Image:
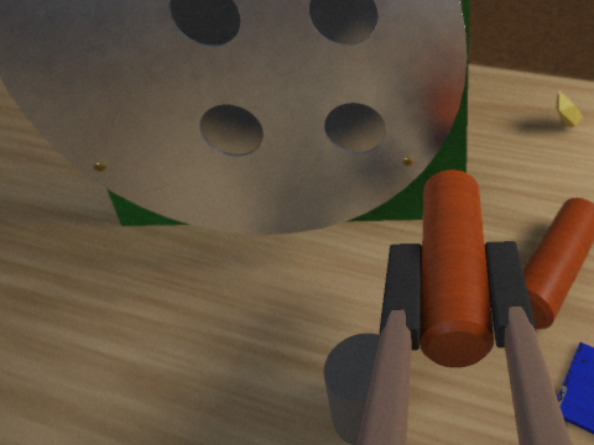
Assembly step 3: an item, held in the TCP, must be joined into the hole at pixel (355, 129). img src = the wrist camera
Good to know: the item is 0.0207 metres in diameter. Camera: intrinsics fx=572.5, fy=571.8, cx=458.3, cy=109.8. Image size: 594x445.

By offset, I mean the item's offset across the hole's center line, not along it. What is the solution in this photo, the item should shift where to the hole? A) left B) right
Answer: A
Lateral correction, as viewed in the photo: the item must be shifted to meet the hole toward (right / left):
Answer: Left
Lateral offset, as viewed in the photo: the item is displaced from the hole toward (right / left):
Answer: Right
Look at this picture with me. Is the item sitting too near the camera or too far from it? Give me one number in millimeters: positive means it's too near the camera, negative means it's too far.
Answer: -13.5 mm
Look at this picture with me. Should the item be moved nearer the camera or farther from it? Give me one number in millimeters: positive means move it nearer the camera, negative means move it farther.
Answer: +13.5 mm
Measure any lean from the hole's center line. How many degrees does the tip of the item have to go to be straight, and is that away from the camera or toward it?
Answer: 3°, away from the camera
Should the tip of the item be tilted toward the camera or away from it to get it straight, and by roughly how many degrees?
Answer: Away from the camera, 3°
